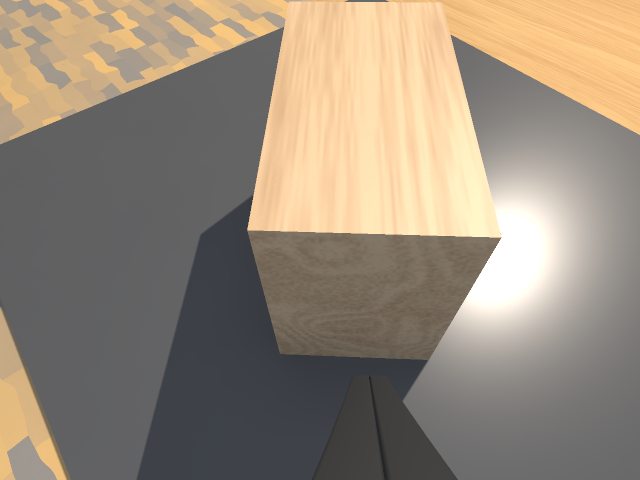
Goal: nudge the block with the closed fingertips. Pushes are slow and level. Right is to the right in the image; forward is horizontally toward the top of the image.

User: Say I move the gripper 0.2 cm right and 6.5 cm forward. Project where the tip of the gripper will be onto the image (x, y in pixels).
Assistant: [362, 195]

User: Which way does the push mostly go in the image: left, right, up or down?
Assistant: up

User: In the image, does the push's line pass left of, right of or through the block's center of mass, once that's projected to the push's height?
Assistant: Through it

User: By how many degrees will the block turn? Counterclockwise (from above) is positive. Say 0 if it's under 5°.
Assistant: 0

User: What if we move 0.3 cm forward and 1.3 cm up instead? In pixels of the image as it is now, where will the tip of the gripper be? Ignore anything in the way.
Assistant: [371, 361]

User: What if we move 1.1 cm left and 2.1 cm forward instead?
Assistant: [324, 313]
